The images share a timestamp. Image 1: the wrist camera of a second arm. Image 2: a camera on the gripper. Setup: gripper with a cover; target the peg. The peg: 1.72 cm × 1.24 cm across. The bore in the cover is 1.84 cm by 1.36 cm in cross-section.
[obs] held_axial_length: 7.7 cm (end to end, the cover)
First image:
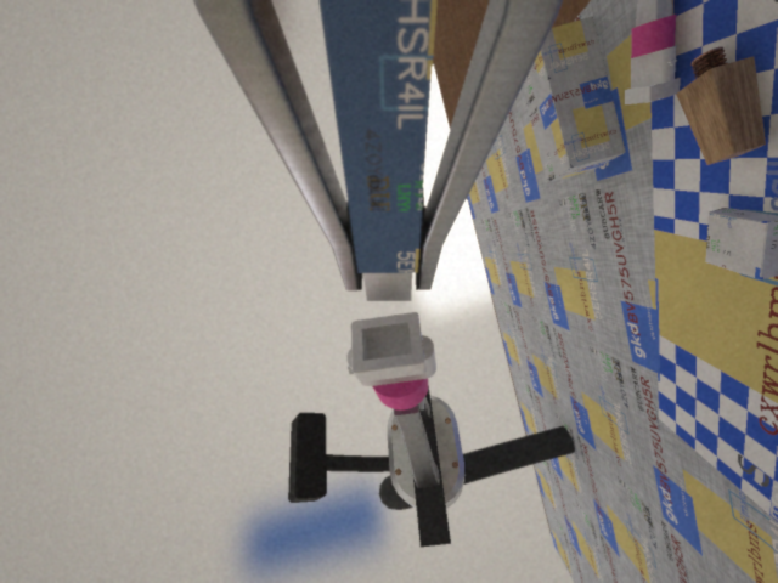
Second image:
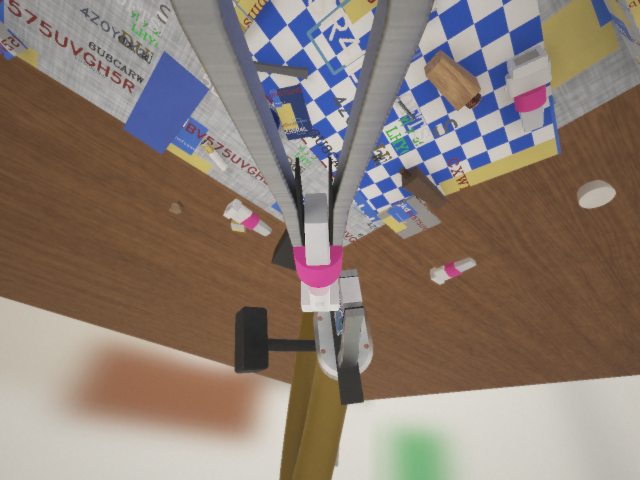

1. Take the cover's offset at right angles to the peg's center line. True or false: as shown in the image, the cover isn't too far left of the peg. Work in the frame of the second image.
False

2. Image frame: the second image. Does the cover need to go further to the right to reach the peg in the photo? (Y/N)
Y

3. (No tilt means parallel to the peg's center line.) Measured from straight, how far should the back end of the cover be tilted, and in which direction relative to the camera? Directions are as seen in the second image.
8°, toward the camera

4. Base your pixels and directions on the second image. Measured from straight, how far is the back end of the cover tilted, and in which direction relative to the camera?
8°, away from the camera

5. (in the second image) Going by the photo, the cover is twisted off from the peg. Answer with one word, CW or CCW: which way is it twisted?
CW

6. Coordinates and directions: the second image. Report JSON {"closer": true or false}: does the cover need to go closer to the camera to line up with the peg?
{"closer": false}

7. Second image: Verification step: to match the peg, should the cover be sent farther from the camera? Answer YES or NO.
YES

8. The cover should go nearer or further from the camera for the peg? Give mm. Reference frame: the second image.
Further, 5.1 mm.
